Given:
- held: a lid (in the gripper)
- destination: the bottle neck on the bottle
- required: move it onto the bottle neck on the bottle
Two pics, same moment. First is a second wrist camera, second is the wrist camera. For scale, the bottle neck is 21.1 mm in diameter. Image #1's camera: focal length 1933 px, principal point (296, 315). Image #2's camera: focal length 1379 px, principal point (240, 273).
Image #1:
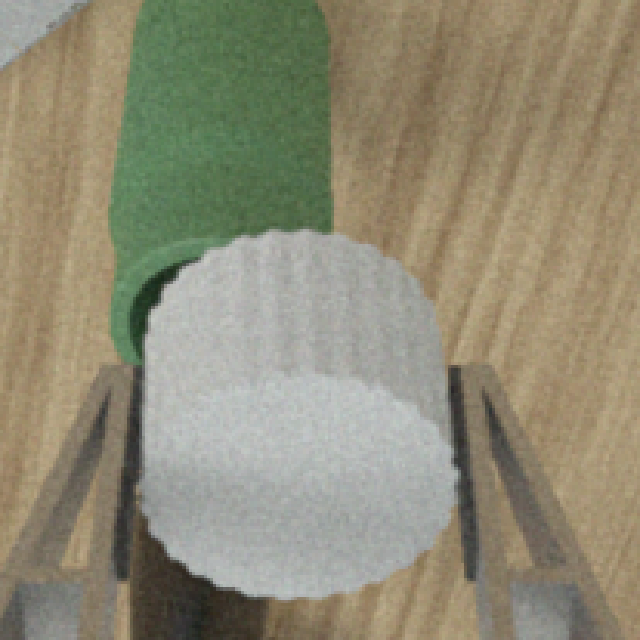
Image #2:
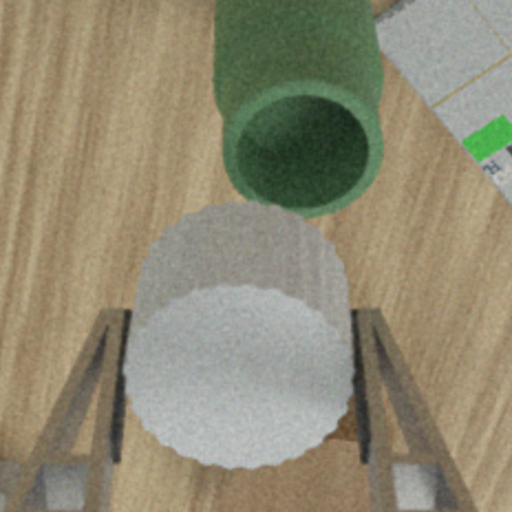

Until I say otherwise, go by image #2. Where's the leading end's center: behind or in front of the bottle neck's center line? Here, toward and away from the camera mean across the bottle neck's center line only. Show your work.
Image #2: leading end at (243, 291), bottle neck at (302, 153)
Image #1: leading end at (293, 345), bottle neck at (215, 327)
Let g be the gap along the axis, d the offset away from image #2's camera, and s the offset to the right in image #2
s ≈ -8.2 mm
In image #2 it looks 16.5 mm out along the axis: 0.52 g + 0.85 d + 0.04 s = 16.5
In image #1 it looks 1.2 mm out along the axis: 0.6 g - 0.8 d + 0.09 s = 1.2
Solving: g = 16.3 mm, d = 9.8 mm
So: Behind

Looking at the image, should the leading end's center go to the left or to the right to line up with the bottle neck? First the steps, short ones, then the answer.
Leading end at (243, 291), bottle neck at (302, 153)
Gap along the axis ≈ 16.3 mm
Pushed straight on, it lands at (242, 218)
Its miss has a component of 62.2 px to the left
Scale that way ≈ 7.59 px/mm
Offset = 62.2 / 7.59 = 8.2 mm
So: Right

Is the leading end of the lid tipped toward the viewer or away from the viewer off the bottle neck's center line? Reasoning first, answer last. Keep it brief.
If it were straight, the lid would be seen about 37° from end-on
It's seen about 33° from end-on
Its rear end leans 37 - 33 = 4° toward the viewer, so its leading end points away from the viewer
So: Away

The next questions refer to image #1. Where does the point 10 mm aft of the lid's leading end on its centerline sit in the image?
(296, 422)

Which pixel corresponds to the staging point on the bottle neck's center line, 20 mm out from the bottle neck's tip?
(207, 459)

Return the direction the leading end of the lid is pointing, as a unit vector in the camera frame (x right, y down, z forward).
[-0.03, -0.64, 0.76]

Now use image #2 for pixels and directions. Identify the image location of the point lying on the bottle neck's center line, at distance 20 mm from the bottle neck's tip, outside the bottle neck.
(309, 242)

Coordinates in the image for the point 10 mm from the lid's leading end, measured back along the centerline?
(240, 338)

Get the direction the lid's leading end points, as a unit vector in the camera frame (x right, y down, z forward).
[0.03, -0.54, 0.84]

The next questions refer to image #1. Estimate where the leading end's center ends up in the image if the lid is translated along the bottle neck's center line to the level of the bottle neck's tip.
(293, 242)

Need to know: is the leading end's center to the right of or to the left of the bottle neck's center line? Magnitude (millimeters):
7.4 mm right

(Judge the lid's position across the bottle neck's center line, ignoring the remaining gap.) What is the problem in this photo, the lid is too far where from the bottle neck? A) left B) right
B
